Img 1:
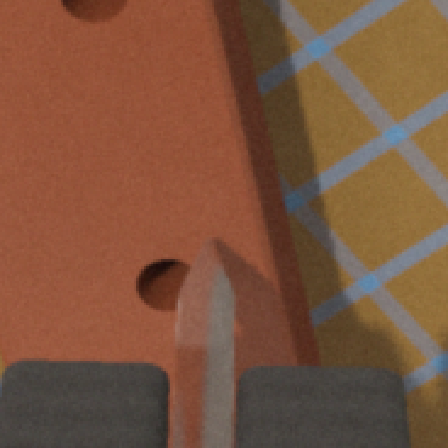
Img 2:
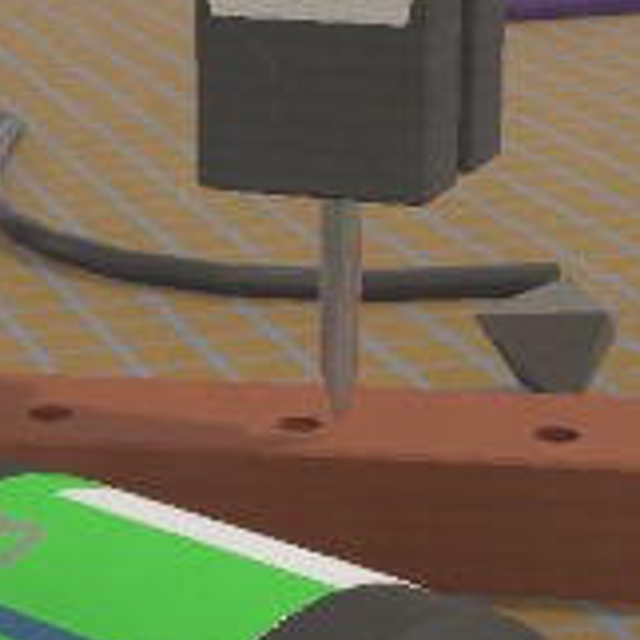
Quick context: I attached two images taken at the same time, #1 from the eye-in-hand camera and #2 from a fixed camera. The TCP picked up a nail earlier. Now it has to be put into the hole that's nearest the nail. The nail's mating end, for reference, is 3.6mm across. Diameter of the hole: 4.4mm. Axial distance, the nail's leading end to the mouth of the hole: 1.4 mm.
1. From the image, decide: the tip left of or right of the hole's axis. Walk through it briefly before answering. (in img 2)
Tip at (339, 423), hole at (299, 424)
Gap along the axis ≈ 1.4 mm
Pushed straight in, it lands at (339, 438)
Its miss has a component of 40.2 px right
Scale that way ≈ 10.97 px/mm
Offset = 40.2 / 10.97 = 3.7 mm
So: Right
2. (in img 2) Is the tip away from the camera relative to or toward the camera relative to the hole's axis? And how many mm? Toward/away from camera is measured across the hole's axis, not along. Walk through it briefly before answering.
Img 2: tip at (339, 423), hole at (299, 424)
Img 1: tip at (208, 240), hole at (168, 285)
Let g be the gap along the axis, d the offset away from img 2's camera, and s the offset to the right in img 2
s ≈ 3.7 mm
In img 2 it looks 0.0 mm out along the axis: 0.95 g + 0.31 d = 0.0
In img 1 it looks 2.5 mm across the axis (right is positive): -0.92 d - 0.38 s = 2.5
Solving: g = 1.4 mm, d = -4.2 mm
So: 4.2 mm toward
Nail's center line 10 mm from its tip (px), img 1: (204, 350)
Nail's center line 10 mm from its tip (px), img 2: (340, 316)
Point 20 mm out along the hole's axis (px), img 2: (299, 210)
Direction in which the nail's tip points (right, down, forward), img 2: [0.02, 0.92, 0.38]
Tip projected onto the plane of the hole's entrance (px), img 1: (208, 226)
